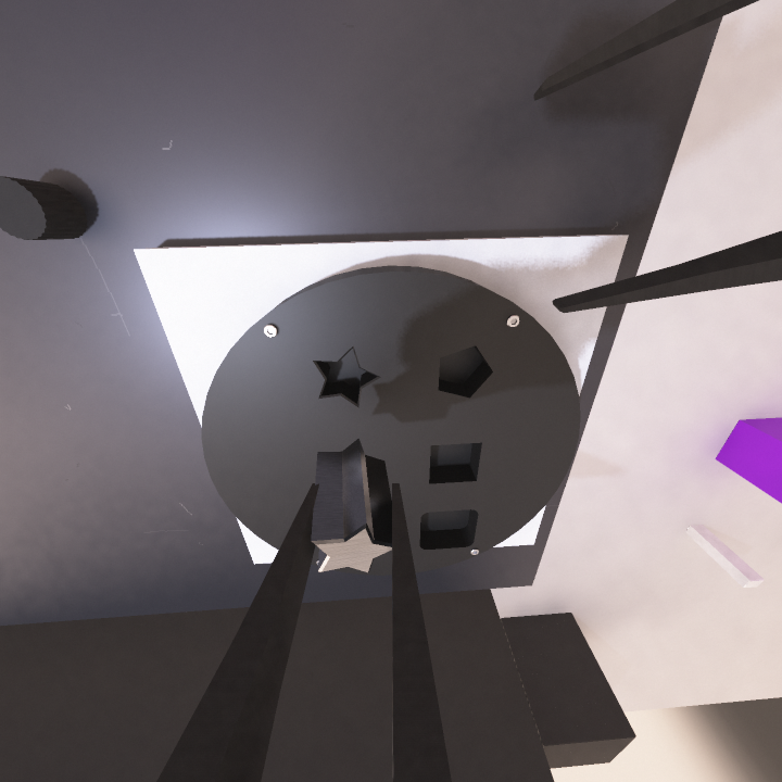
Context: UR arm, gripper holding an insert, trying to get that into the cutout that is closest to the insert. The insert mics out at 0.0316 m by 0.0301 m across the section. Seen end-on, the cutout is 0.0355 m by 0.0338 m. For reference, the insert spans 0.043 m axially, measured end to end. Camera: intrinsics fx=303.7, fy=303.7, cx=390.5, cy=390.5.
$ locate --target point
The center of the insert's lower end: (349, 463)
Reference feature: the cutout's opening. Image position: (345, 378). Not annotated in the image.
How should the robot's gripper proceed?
Swing the insert's back end 6° left and 4° towards the camera, pivoting on its leading end. Shift the insert 8 mm left and 21 mm towards the camera. Then push it straight in.
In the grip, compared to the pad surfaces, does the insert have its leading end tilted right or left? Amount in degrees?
Left, 8°
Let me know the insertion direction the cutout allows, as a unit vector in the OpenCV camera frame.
[-0.06, -0.47, 0.88]
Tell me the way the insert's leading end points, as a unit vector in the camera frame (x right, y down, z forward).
[-0.15, -0.54, 0.83]
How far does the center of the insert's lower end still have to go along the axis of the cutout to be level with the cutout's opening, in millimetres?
46 mm
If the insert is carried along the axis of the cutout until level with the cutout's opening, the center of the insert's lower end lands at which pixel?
(354, 411)
